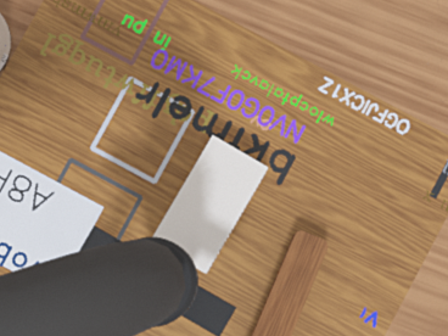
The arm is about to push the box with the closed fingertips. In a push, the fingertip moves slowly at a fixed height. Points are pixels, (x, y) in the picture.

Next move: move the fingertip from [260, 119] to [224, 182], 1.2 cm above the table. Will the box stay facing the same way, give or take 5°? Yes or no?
Yes
